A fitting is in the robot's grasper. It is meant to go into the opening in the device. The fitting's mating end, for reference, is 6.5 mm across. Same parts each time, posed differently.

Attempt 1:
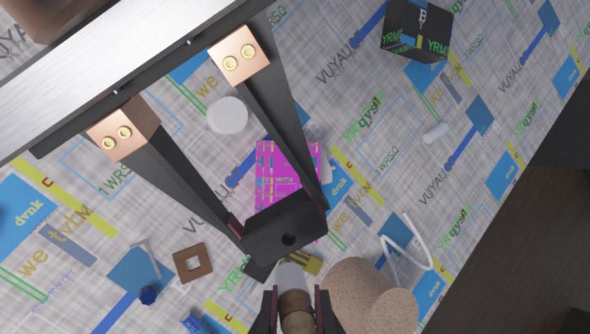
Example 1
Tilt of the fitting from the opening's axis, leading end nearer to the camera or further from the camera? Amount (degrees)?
further, 1°

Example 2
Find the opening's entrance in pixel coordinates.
[288, 239]

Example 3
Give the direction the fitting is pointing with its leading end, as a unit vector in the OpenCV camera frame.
[-0.13, -0.31, 0.94]

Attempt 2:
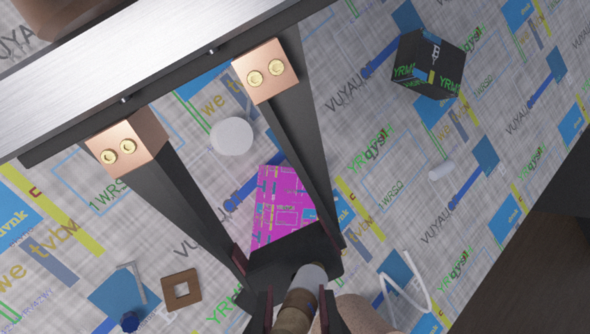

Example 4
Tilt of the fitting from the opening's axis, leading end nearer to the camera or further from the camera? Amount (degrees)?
further, 1°

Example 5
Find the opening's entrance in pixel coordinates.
[299, 279]

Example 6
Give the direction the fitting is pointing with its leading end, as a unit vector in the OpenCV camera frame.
[0.26, -0.25, 0.93]
